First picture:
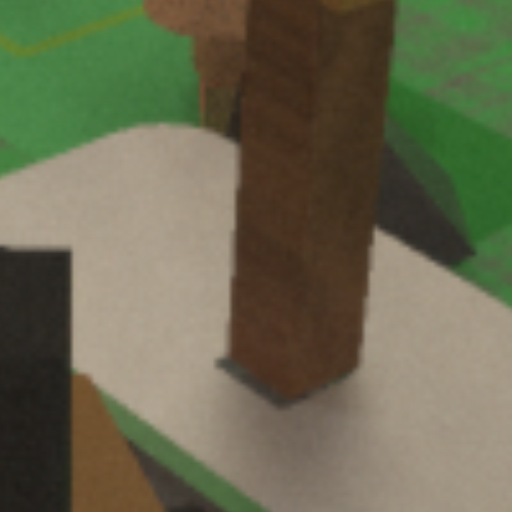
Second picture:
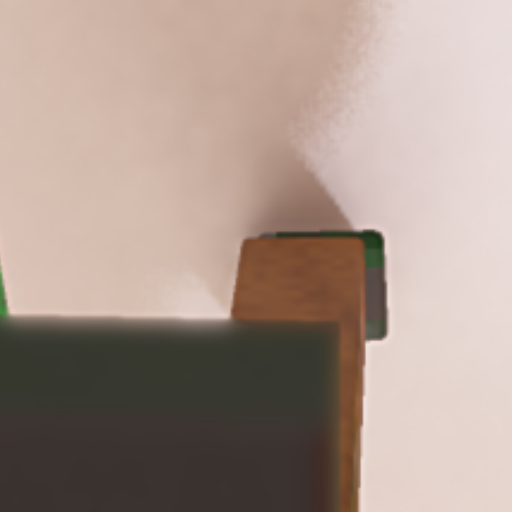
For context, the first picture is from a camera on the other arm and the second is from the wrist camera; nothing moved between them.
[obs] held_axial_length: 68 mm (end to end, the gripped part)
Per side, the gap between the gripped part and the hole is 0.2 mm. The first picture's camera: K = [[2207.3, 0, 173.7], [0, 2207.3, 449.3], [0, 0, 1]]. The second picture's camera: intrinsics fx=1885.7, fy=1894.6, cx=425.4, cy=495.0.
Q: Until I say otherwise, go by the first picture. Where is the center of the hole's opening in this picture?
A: (283, 367)
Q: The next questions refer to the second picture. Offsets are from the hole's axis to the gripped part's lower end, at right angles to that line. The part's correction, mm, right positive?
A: 1.8 mm
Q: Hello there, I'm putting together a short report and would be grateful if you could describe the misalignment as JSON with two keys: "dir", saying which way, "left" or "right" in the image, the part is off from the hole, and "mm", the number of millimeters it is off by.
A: {"dir": "left", "mm": 1.8}
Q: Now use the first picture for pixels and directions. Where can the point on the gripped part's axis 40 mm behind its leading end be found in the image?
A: (317, 59)
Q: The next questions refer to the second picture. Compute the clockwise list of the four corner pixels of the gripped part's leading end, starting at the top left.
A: (240, 237), (364, 237), (366, 345), (246, 344)
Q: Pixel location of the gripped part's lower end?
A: (304, 292)
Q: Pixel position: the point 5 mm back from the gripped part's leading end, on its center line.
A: (302, 318)
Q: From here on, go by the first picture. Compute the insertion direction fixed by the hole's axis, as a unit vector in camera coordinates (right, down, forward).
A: [-0.03, 0.79, 0.61]
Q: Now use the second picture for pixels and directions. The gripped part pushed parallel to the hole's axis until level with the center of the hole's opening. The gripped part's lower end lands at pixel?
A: (304, 291)
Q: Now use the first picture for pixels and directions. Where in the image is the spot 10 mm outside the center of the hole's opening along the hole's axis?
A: (289, 297)
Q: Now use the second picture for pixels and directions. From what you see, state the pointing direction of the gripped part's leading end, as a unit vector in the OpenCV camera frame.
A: [-0.01, -0.58, 0.82]
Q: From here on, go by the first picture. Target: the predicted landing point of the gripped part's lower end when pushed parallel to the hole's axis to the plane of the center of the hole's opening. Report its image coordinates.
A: (293, 360)
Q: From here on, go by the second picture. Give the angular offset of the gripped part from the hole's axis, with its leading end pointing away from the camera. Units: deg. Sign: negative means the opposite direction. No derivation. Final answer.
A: 0
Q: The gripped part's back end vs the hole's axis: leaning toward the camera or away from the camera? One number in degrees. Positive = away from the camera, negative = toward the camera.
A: 0
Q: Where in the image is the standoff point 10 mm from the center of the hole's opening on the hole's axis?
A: (319, 340)
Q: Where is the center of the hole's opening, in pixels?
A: (323, 287)
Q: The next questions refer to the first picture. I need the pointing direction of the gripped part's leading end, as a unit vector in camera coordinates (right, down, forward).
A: [-0.03, 0.79, 0.61]
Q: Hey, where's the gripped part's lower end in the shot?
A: (293, 359)
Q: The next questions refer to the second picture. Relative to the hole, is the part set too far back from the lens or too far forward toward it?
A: Too far back from the lens, 0.6 mm.
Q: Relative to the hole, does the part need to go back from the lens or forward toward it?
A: Forward toward the lens, 0.6 mm.
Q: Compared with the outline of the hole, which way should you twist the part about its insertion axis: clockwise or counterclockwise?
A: Twist it counterclockwise.
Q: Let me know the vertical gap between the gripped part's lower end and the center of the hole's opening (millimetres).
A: 0.1 mm
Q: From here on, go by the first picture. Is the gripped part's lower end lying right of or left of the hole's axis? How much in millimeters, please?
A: Right, 1.1 mm
